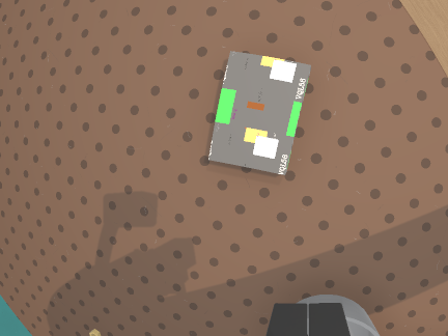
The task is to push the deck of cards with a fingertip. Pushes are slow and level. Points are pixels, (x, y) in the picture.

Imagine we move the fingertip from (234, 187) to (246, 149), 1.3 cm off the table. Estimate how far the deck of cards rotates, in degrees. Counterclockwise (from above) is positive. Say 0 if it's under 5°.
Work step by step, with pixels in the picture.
In the picture, it goes mostly up.
The center of mass is at (259, 112).
The push's line passes through the center of mass.
Pushing up, through the center of mass, slides it with almost no turn.
Answer: 0
